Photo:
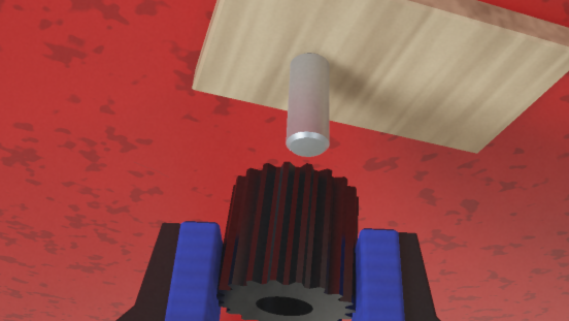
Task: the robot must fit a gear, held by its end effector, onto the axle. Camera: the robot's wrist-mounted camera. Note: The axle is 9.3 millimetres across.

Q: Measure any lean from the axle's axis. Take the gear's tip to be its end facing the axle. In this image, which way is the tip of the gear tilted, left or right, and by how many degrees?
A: Right, 3 degrees
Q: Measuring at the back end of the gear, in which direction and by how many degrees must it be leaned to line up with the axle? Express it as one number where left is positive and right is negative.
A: -3°
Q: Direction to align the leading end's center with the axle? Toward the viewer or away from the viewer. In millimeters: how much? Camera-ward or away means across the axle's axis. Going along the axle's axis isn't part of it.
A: 2.2 mm away
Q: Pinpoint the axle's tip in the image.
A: (307, 147)
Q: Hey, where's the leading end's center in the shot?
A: (295, 194)
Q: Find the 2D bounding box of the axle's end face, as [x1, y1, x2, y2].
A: [289, 137, 325, 156]
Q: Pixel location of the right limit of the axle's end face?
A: (325, 147)
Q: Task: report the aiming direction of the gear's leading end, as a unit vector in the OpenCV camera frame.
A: [0.08, -0.78, 0.62]
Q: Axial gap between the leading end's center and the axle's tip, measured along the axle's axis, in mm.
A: 12.5 mm
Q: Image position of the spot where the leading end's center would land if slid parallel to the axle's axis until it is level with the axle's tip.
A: (297, 141)
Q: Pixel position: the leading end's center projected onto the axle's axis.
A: (306, 200)
